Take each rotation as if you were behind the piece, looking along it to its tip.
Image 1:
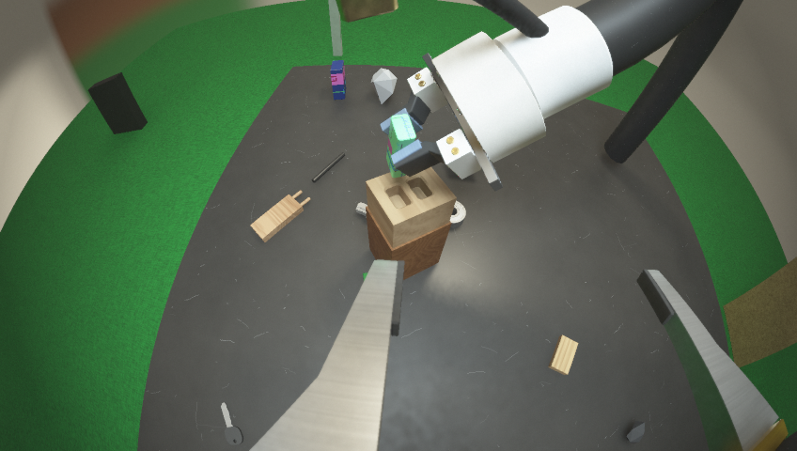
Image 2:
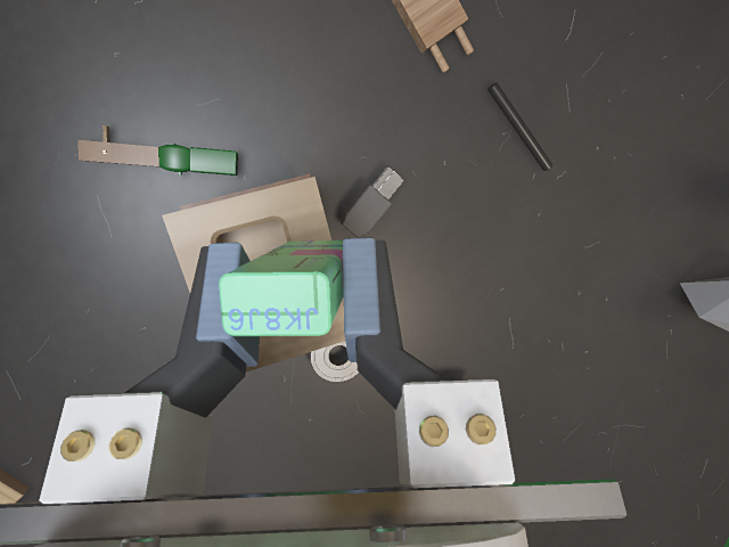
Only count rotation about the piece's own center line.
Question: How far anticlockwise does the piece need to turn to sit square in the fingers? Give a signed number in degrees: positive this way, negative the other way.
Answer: 1
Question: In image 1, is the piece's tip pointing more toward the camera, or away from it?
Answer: Away
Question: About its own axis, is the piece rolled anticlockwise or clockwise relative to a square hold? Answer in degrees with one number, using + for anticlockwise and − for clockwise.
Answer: -1
